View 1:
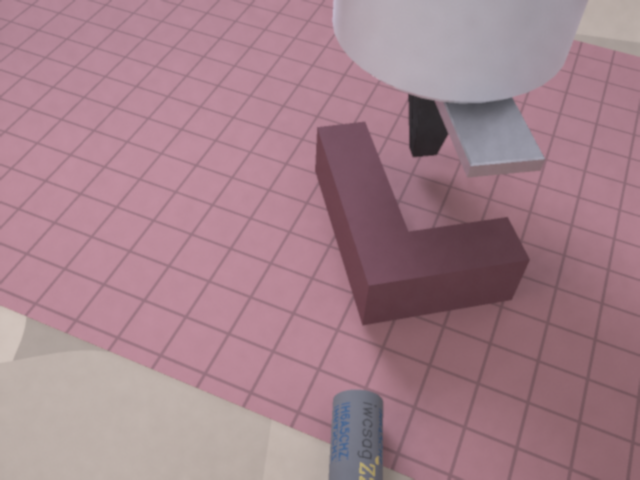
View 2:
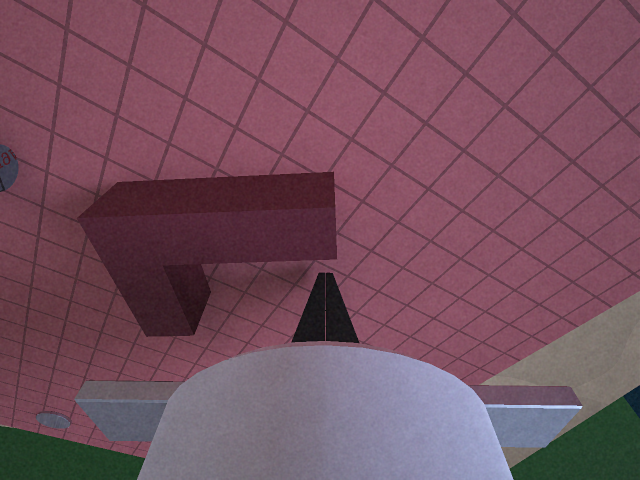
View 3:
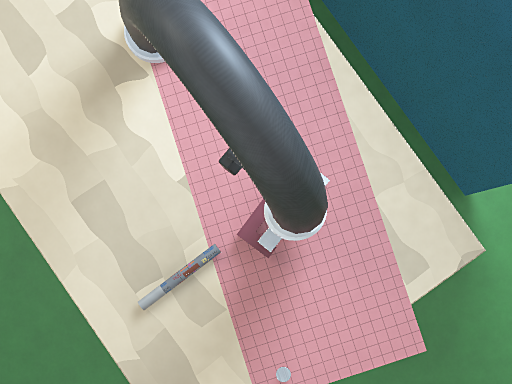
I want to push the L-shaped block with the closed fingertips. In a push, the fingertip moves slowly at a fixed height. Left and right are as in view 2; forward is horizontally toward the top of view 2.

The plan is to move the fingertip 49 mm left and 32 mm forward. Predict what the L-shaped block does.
It slides, and turns counterclockwise by about 25° (seen from above).

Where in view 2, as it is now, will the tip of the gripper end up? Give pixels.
[190, 214]
